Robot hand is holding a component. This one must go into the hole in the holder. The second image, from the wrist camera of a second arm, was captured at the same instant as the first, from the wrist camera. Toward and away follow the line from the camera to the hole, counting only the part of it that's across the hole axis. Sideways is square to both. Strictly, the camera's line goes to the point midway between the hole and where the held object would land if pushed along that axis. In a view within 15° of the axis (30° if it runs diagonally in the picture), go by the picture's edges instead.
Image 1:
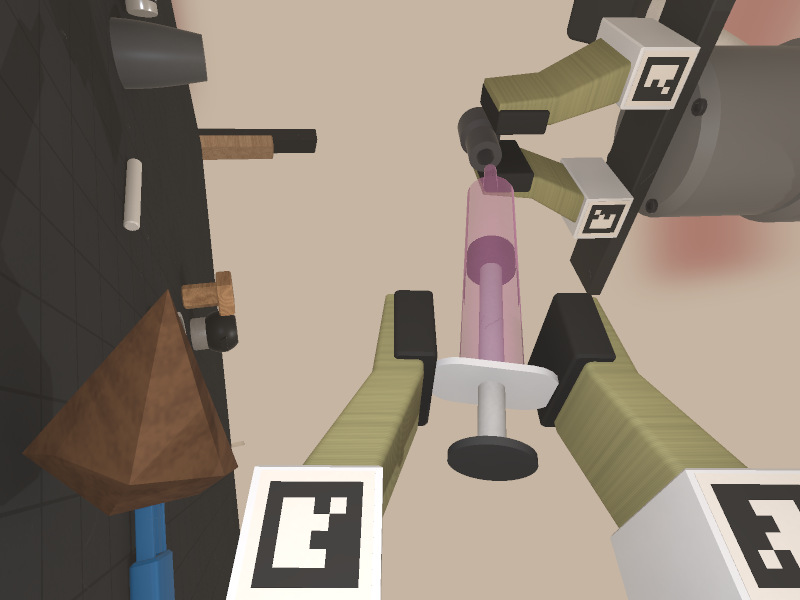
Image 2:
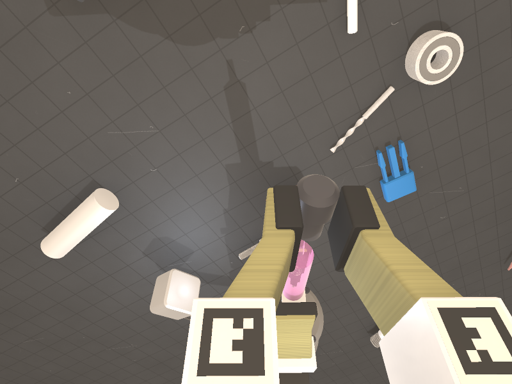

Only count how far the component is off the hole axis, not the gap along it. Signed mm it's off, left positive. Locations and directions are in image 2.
1.3 mm
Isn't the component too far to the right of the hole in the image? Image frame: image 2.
No
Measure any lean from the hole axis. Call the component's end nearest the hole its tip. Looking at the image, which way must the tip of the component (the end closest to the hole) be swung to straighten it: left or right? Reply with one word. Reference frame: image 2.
right
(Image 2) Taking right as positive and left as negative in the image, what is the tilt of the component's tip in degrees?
-2°
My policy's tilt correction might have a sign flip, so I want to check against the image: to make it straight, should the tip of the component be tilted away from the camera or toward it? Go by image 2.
The tip should be tilted away from the camera.
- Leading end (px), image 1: (490, 169)
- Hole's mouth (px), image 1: (485, 157)
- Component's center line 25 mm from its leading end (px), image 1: (490, 223)
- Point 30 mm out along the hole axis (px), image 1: (500, 211)
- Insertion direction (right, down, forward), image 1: [-0.01, -0.70, 0.71]
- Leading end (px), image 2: (300, 242)
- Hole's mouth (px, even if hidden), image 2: (307, 229)
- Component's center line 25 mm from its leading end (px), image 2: (297, 263)
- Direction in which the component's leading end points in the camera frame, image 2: [-0.07, -0.53, -0.85]
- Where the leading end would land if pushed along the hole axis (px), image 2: (303, 228)
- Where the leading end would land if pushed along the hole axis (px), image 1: (485, 153)
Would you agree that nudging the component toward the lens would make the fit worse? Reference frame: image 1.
Yes
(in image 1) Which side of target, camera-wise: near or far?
Near.
